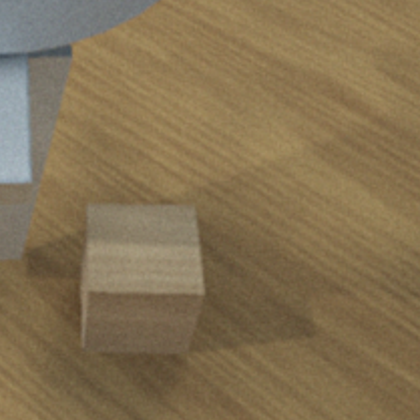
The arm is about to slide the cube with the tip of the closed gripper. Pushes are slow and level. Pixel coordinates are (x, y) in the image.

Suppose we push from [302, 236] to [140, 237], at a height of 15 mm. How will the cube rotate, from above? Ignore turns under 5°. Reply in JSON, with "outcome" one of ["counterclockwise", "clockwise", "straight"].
{"outcome": "counterclockwise"}
